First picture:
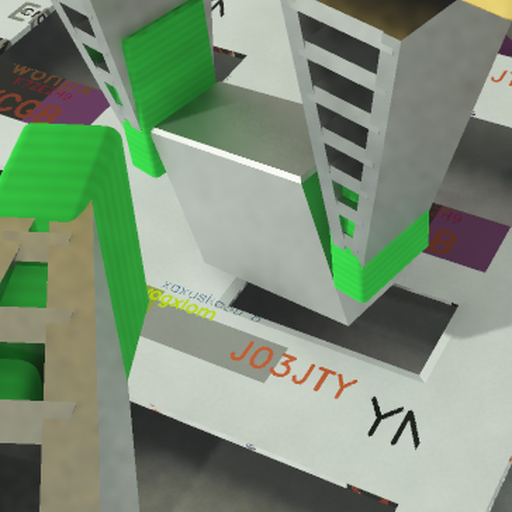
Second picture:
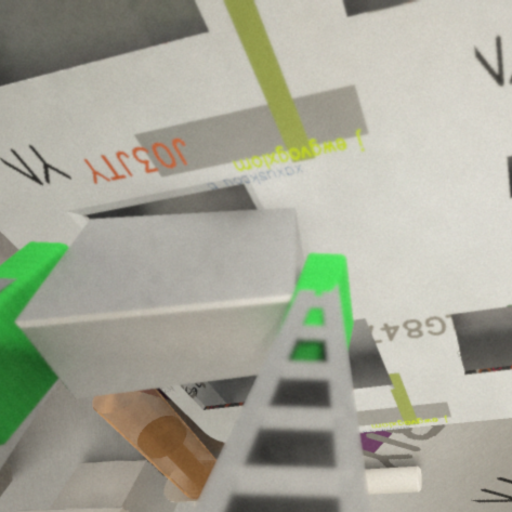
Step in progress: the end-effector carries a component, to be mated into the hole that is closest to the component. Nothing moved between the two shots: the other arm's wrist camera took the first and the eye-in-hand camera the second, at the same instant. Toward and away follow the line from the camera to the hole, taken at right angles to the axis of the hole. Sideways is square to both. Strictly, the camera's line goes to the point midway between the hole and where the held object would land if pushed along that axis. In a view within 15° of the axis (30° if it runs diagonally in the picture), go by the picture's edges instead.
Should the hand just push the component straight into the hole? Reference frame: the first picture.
Not yet. Swing the component's tail end 11° to the right and 9° nearer to the camera, pivoting on its leading end. Roll it 15° anticlockwise, as seen from its tail end. Shift the component 6.9 mm to the right and 5.5 mm nearer to the camera. Then guide it straight in.
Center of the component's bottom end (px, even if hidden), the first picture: (305, 267)
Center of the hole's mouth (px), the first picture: (343, 302)
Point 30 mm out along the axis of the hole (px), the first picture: (336, 191)
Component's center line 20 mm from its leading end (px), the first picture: (277, 186)
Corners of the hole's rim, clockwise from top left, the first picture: (275, 240), (459, 302), (419, 372), (227, 302)
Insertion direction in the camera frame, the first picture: [0.00, 0.68, 0.73]
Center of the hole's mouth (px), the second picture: (183, 237)
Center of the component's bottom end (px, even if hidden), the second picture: (209, 248)
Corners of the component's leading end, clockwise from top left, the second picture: (96, 220), (292, 209), (302, 270), (129, 285)
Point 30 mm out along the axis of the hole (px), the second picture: (114, 323)
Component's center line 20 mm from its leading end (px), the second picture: (194, 301)
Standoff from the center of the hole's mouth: 5.3 mm
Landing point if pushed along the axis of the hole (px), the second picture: (218, 235)
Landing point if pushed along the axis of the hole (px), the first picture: (307, 285)

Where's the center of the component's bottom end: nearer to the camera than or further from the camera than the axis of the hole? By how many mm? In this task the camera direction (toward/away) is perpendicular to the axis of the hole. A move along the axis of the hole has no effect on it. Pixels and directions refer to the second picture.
6.6 mm nearer

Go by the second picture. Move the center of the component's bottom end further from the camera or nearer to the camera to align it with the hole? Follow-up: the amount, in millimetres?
6.6 mm further

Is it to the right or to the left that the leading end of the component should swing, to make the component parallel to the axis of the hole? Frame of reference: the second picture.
Right
